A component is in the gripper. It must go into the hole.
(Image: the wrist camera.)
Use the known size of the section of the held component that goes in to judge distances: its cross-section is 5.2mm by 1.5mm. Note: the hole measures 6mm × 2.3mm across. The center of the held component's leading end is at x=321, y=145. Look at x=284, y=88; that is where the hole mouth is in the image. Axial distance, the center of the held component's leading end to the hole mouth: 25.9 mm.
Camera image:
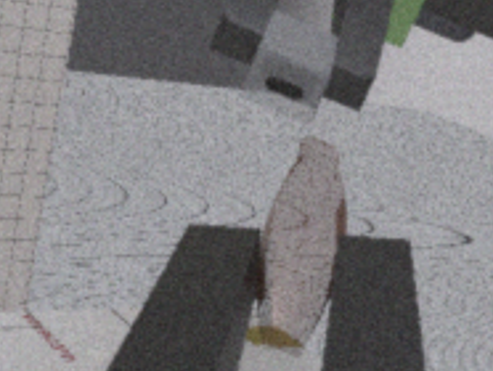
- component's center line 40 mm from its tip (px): x=289, y=310
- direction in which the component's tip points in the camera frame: [0.10, -0.49, 0.87]
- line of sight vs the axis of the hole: 19°
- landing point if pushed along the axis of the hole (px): x=333, y=80
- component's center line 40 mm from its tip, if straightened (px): x=291, y=301
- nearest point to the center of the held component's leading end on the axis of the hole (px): x=264, y=153
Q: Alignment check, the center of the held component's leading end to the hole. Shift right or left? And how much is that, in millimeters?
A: left, 6.7 mm
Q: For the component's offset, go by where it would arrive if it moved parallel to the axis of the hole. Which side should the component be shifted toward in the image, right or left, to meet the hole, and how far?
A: Left, 6.7 mm
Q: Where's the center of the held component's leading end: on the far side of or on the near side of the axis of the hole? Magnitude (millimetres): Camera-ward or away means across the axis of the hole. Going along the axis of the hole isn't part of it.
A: near side, 3.0 mm
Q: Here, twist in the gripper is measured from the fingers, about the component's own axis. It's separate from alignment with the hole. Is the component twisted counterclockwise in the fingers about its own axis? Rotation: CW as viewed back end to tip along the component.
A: no
